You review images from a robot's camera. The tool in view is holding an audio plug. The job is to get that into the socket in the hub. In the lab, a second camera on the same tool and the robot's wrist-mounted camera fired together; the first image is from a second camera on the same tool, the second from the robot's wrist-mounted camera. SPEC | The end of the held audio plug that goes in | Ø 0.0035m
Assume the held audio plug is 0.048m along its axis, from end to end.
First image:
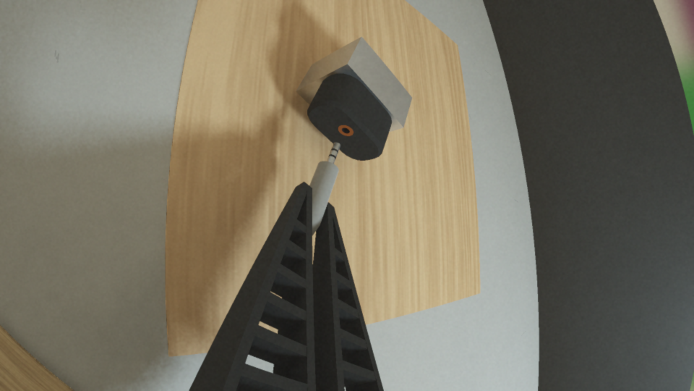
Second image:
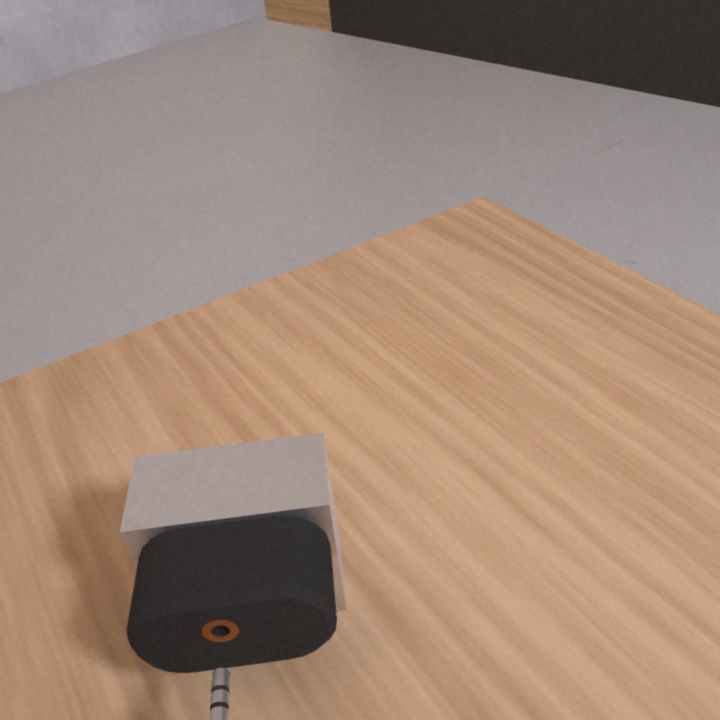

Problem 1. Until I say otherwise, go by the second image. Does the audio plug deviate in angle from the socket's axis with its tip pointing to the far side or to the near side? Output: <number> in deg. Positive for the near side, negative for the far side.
-2

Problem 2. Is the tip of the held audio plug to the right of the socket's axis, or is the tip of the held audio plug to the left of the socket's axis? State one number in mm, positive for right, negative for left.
0.6

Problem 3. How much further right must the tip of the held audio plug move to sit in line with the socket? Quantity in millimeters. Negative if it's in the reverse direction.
-0.6

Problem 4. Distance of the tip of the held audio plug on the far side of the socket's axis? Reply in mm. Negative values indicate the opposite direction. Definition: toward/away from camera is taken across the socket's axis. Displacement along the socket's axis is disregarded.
2.2
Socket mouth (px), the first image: (345, 130)
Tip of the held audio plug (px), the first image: (337, 143)
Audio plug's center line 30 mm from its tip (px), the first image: (316, 198)
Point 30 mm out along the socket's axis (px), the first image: (324, 182)
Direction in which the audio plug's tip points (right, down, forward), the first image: [0.27, -0.83, 0.49]
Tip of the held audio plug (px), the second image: (221, 670)
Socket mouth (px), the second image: (220, 630)
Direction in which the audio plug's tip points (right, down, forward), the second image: [-0.11, -0.56, 0.82]
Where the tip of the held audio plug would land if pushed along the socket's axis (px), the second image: (222, 637)
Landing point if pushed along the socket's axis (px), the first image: (342, 131)
